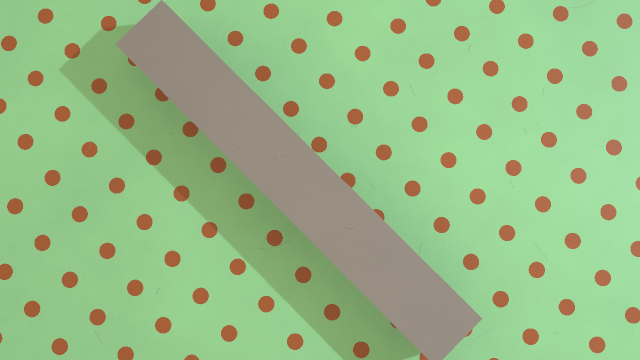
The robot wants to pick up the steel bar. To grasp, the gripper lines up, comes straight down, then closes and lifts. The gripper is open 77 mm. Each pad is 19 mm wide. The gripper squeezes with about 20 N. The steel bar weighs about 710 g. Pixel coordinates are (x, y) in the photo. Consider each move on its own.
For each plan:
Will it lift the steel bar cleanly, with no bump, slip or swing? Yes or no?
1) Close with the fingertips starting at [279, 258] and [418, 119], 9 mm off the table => Yes
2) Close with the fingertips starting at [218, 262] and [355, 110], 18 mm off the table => Yes
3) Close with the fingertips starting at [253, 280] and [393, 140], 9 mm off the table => Yes
